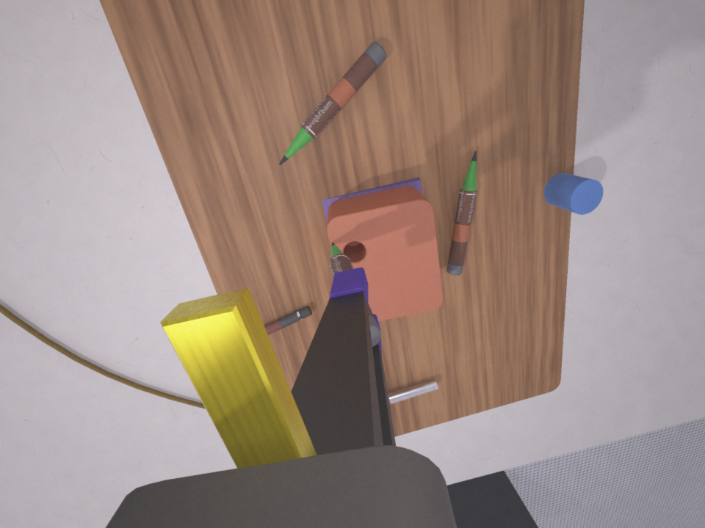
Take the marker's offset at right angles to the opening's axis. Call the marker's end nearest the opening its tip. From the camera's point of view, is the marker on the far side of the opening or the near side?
The near side

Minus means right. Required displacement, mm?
-14.5 mm

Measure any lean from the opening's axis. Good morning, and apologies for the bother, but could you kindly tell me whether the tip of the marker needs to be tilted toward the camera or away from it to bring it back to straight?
Away

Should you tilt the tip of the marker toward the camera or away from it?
away

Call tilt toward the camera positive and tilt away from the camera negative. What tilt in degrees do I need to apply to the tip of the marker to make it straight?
-4.3°

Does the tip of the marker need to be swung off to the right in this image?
Yes.

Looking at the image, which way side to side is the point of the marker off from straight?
Left

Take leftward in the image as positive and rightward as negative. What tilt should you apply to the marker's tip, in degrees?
-8.6°
